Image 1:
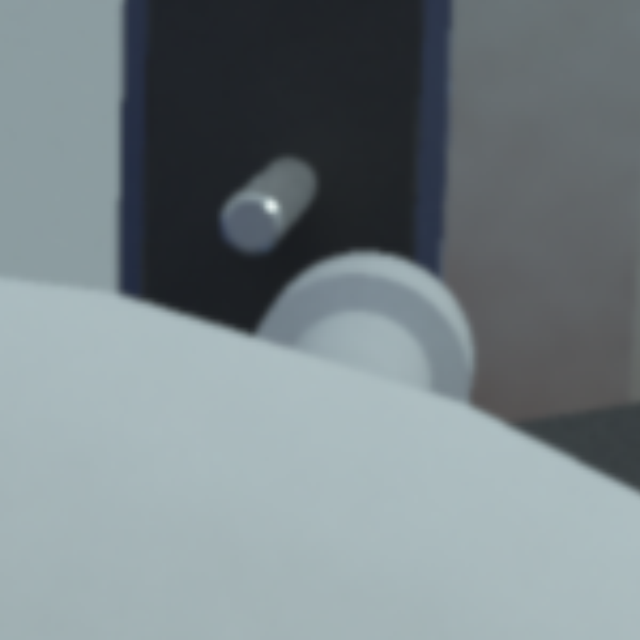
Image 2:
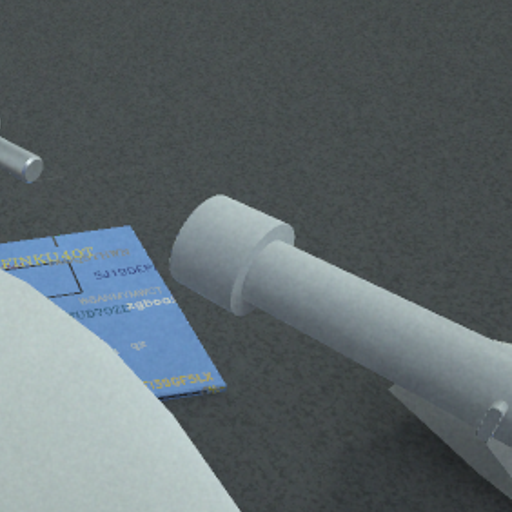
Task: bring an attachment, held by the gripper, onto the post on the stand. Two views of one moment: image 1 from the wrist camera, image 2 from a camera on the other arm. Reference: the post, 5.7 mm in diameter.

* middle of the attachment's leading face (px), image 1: (367, 359)
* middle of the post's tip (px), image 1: (250, 224)
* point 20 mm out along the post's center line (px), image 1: (225, 250)
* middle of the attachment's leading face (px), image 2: (200, 238)
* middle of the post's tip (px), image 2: (34, 170)
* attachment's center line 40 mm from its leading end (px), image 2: (442, 362)
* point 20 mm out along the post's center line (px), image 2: (112, 212)
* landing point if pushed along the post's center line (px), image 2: (80, 177)
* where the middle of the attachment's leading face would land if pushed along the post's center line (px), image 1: (387, 306)

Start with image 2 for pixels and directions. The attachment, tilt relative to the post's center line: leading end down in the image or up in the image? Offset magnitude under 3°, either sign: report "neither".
neither

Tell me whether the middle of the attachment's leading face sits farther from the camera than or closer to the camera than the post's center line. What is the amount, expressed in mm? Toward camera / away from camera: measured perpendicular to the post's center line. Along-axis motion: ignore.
farther, 14.6 mm

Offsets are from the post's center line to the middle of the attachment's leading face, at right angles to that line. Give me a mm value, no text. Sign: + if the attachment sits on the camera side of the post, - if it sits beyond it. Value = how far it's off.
-14.6
